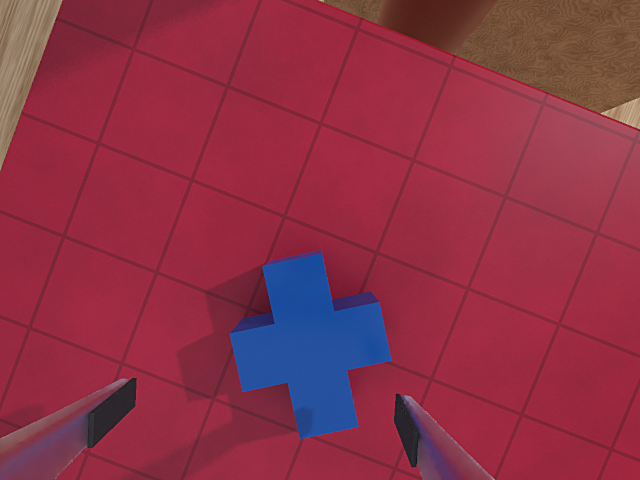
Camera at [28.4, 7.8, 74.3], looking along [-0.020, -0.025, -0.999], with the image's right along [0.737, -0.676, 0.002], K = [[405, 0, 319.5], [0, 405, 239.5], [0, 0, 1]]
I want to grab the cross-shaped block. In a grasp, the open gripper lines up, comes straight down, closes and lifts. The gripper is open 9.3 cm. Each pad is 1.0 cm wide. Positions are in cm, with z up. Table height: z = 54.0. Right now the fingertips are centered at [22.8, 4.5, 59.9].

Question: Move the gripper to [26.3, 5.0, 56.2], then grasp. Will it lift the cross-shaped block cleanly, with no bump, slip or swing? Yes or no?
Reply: Yes

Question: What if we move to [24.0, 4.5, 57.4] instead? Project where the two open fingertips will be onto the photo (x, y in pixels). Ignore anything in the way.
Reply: [184, 348] and [405, 361]

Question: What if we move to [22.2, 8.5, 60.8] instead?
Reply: [30, 326] and [306, 343]

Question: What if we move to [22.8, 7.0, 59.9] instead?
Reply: [88, 340] and [347, 356]

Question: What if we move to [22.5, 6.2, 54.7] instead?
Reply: [155, 326] and [346, 337]

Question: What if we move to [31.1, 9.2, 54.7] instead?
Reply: [243, 160] and [435, 172]
